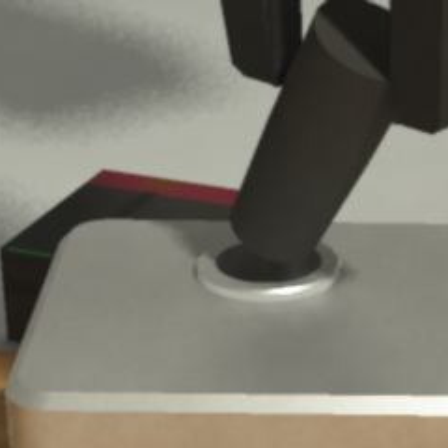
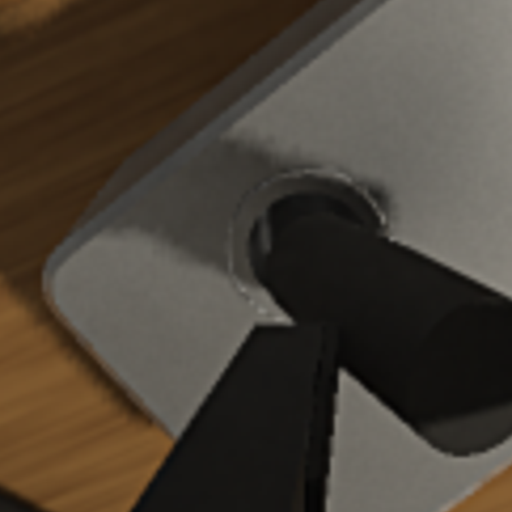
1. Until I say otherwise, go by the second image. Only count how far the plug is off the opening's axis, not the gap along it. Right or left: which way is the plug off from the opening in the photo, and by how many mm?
Right, 1 mm
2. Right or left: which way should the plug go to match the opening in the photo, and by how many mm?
Left, 1 mm
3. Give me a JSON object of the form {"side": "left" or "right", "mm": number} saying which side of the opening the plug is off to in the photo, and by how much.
{"side": "right", "mm": 1}
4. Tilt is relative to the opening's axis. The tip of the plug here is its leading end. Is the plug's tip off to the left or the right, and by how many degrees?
The left, 28°
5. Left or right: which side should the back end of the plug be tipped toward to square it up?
Left
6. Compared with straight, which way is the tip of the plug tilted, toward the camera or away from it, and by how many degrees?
Away from the camera, 8°
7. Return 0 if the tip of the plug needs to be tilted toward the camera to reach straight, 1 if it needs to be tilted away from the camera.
0
